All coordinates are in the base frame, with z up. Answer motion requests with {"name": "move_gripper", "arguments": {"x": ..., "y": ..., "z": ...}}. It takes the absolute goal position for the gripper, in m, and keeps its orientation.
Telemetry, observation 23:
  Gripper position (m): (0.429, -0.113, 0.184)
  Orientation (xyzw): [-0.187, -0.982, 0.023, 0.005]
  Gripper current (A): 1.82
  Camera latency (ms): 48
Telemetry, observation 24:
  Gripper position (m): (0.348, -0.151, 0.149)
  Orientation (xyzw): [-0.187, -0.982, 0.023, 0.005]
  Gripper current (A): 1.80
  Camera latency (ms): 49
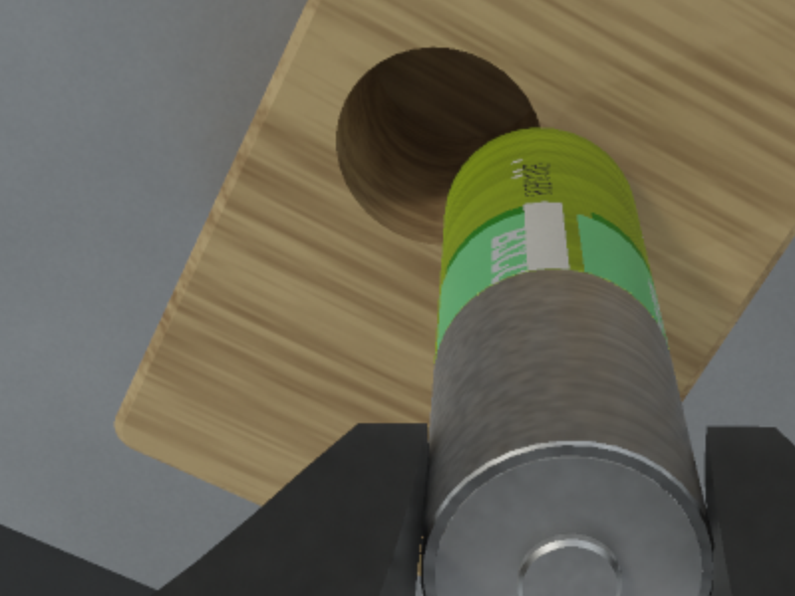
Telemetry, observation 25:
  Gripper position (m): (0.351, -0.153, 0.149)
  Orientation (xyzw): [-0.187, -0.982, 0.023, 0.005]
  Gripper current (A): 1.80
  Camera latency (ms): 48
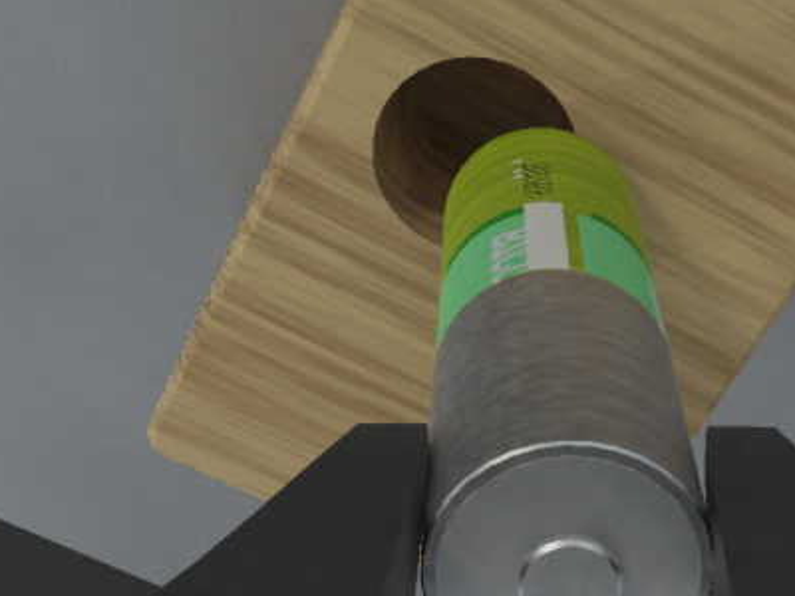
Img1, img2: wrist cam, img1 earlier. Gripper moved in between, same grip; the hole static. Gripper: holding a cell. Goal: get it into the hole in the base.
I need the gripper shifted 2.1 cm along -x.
{"name": "move_gripper", "arguments": {"x": 0.330, "y": -0.153, "z": 0.149}}
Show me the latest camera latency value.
48 ms
